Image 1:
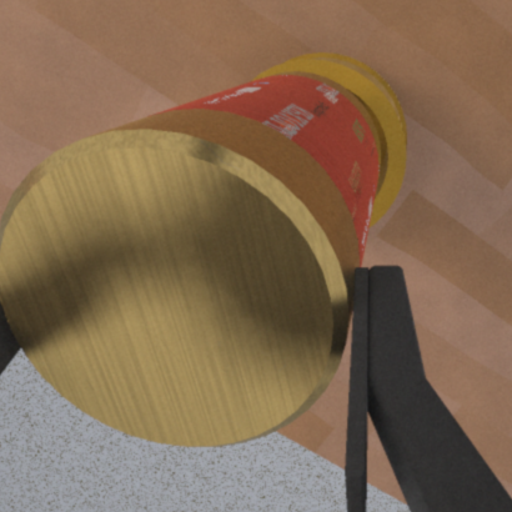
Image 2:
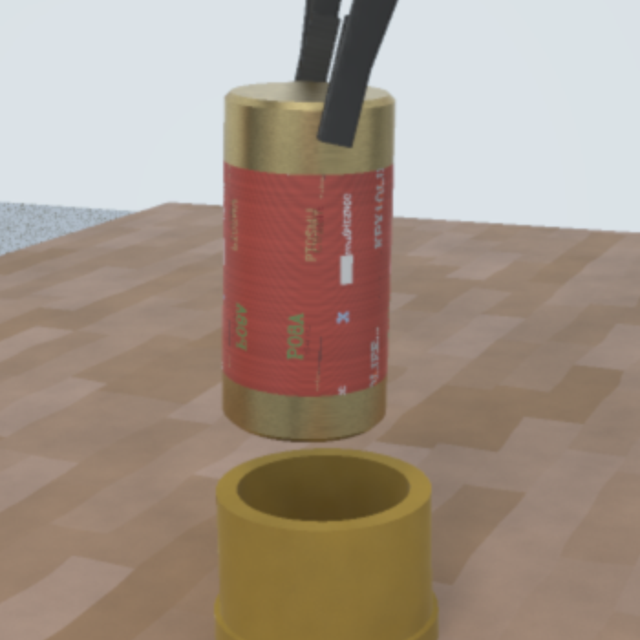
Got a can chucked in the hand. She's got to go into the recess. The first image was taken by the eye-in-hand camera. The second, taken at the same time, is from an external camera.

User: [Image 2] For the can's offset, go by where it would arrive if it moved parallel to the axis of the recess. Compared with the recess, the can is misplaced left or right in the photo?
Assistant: Left
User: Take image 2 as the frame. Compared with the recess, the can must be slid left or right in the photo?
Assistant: Right
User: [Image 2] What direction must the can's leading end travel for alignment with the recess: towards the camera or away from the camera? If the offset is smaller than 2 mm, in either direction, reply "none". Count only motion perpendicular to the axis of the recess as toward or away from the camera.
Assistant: none
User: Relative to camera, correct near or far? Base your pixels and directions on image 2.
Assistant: Far
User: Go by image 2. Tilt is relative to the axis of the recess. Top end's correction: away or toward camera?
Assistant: away
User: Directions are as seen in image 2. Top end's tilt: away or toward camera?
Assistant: toward
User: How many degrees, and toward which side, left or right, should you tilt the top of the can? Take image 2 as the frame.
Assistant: 2.3 degrees, left
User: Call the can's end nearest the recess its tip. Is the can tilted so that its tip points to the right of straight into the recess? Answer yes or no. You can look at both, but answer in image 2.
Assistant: no
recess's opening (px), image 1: x=313, y=157
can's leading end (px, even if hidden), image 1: x=301, y=154
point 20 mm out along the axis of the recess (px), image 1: x=306, y=168
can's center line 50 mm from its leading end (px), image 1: x=261, y=201
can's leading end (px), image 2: x=303, y=413
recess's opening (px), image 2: x=323, y=486
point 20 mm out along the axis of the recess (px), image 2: x=321, y=427
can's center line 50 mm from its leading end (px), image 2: x=306, y=262
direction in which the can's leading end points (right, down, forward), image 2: [-0.01, 0.98, 0.22]
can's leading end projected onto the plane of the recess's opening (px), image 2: x=305, y=488
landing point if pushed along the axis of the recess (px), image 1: x=311, y=141
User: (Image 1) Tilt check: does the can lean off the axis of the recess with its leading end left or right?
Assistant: right
